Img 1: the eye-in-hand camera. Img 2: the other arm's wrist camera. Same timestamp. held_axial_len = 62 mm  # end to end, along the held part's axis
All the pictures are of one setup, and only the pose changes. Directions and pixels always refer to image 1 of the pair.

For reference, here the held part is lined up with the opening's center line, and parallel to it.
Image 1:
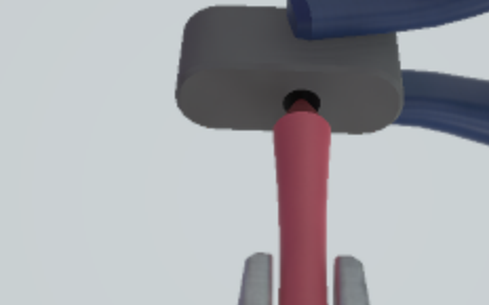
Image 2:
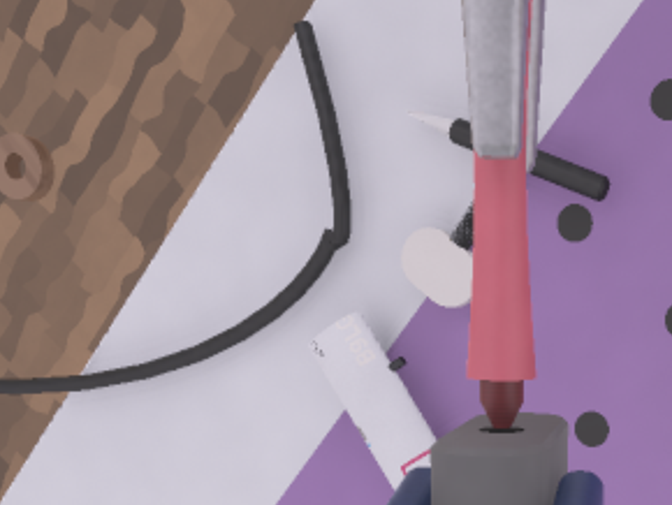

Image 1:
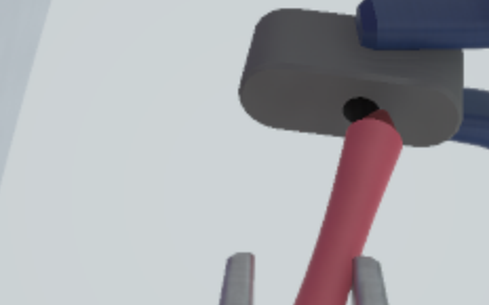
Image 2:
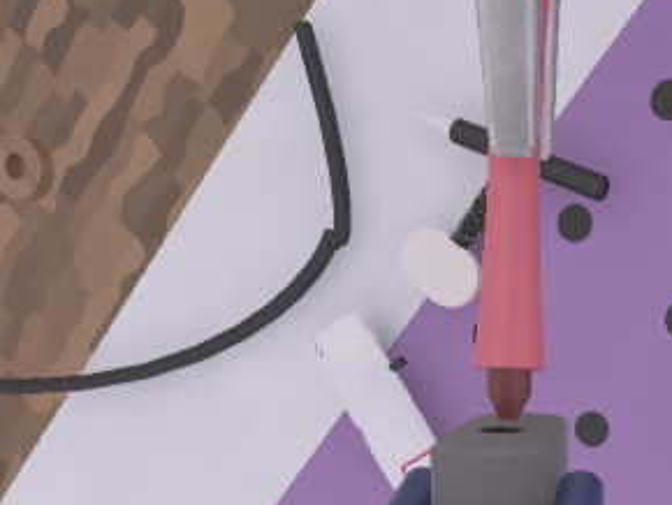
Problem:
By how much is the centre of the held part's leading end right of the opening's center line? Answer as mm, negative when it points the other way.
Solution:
3.5
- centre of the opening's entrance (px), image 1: [361, 111]
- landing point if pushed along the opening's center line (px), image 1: [383, 107]

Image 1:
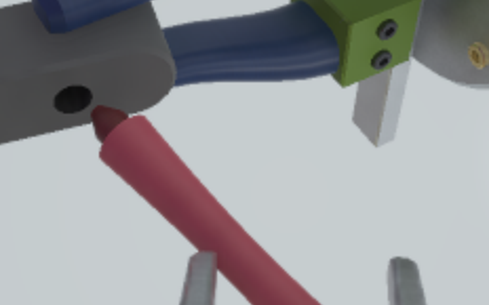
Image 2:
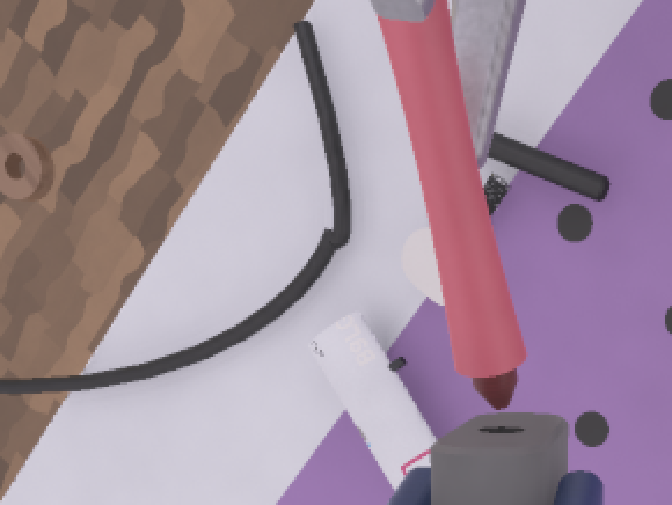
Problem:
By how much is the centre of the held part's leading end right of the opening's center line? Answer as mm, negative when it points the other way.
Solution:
3.0
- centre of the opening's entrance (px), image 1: [72, 99]
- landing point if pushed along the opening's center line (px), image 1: [91, 93]
